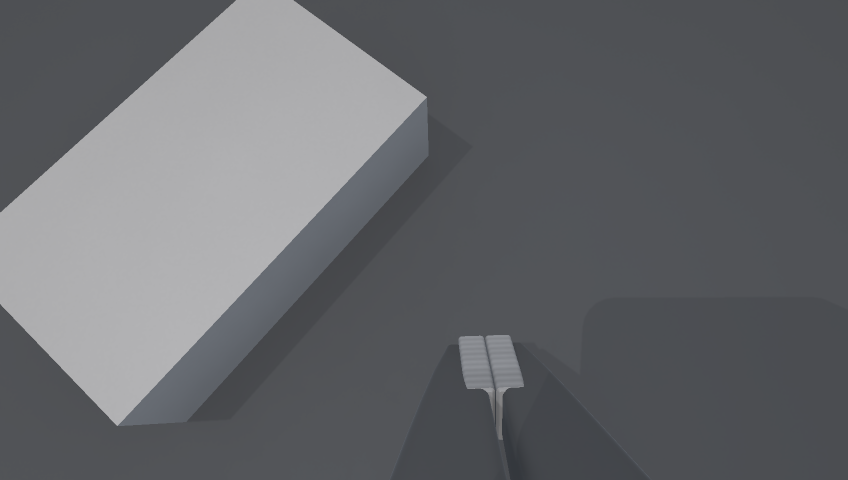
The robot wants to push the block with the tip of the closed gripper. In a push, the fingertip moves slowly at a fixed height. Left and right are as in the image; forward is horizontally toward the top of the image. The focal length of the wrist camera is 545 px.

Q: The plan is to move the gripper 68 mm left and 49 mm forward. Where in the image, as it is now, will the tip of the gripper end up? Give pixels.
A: (179, 142)

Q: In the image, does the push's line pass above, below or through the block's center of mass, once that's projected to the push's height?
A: Above it

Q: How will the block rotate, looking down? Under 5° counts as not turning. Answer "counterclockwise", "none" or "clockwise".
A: counterclockwise
